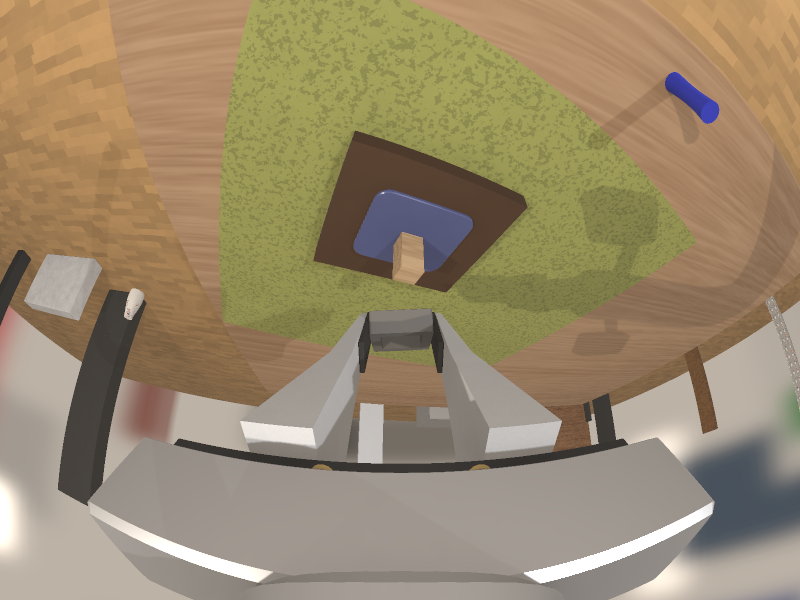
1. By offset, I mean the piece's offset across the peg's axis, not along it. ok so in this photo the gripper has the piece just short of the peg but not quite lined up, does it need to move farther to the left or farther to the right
farther to the right
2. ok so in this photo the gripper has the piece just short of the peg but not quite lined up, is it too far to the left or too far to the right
too far to the left
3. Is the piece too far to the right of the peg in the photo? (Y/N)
N
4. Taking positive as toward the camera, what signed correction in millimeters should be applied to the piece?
-5 mm
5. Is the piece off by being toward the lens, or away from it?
Toward the lens, 5 mm.
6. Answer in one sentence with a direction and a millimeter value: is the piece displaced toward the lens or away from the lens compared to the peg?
It is displaced 5 mm toward the lens.
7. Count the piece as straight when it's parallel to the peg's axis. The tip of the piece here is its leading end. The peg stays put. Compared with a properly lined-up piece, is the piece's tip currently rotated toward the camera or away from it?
The tip is rotated 6° toward the camera.
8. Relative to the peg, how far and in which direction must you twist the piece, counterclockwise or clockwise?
Twist it 22° clockwise.
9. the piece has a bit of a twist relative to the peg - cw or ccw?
ccw
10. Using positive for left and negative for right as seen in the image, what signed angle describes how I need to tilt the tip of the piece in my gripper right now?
-3°
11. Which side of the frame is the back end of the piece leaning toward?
Right
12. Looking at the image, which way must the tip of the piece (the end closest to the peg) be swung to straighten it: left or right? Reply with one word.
right
